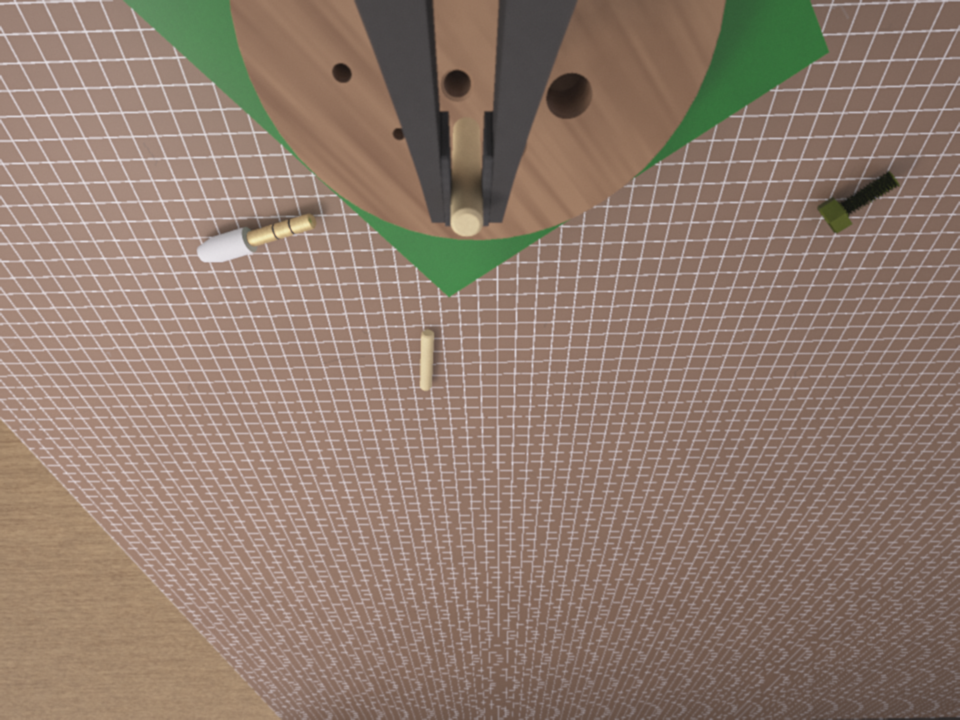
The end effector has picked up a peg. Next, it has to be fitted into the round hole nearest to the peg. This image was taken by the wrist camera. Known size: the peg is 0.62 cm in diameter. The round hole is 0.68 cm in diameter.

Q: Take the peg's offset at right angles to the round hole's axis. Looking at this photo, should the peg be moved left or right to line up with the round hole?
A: It should be moved left.

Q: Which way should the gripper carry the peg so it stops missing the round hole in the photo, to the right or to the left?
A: It should carry it to the left.

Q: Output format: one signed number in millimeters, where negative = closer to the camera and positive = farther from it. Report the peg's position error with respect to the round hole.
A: 4.5
